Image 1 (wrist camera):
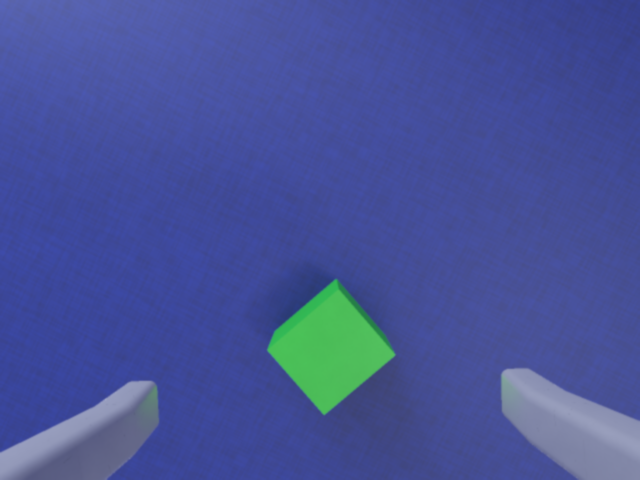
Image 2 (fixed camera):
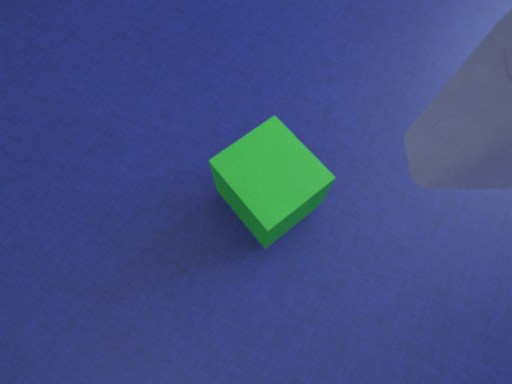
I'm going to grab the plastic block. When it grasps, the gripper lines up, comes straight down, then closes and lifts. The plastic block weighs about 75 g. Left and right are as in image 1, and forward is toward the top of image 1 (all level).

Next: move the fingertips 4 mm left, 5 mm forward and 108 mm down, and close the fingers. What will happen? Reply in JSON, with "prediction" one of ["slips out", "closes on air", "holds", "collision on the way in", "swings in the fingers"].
{"prediction": "closes on air"}

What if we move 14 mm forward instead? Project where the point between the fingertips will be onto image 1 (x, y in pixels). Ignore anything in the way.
(329, 350)

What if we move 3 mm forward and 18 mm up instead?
(330, 412)

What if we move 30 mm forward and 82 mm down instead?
(327, 263)

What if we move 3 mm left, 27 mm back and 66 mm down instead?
(320, 404)

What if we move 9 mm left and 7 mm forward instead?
(295, 372)

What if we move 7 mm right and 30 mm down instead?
(349, 366)

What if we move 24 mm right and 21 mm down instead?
(401, 375)

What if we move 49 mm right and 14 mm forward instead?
(503, 348)
